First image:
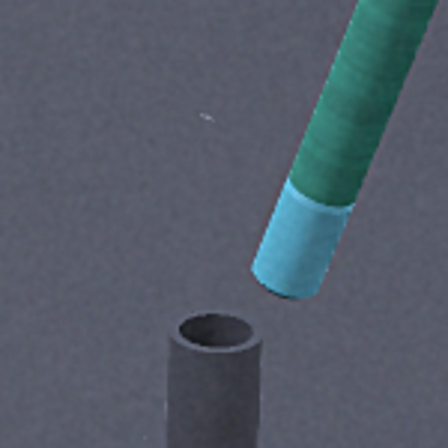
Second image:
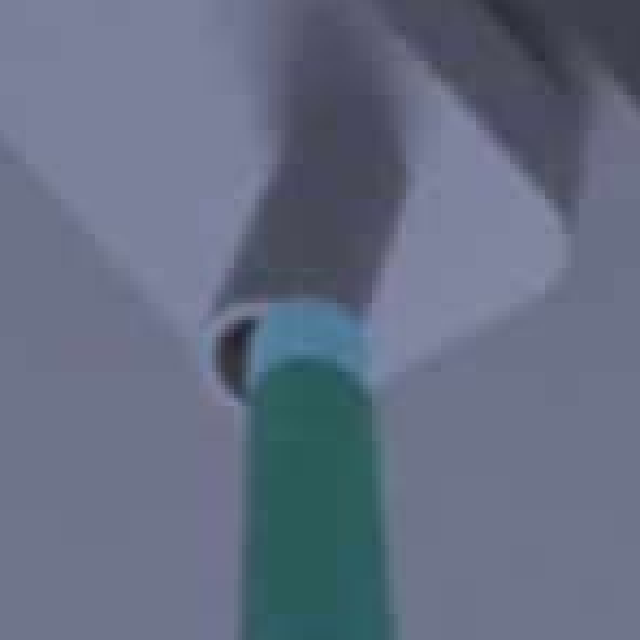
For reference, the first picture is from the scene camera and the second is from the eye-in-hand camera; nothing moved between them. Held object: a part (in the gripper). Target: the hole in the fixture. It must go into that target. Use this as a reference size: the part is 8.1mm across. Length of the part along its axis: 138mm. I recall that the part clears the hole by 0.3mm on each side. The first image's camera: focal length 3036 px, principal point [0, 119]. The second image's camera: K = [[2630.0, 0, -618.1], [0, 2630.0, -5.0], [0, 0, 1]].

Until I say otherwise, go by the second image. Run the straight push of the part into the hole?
No. Tilt the part's back end 6° left and 16° to the far side, pivoting on its leading end. Move the part 2.1 mm left and 7.4 mm to the far side. Then push it straight in.
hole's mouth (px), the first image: [216, 330]
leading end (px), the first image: [282, 284]
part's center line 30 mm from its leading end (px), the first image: [371, 67]
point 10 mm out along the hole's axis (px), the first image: [219, 254]
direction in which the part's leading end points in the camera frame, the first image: [-0.29, 0.83, 0.47]
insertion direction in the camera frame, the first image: [-0.01, 0.92, 0.40]
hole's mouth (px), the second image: [270, 364]
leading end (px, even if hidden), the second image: [308, 348]
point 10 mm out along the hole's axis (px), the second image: [244, 435]
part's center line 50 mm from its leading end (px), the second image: [316, 628]
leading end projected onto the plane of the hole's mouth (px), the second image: [326, 298]
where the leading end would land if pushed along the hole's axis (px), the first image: [280, 339]

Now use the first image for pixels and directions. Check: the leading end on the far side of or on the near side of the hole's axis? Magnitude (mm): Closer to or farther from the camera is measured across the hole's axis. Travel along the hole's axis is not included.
near side, 1.4 mm
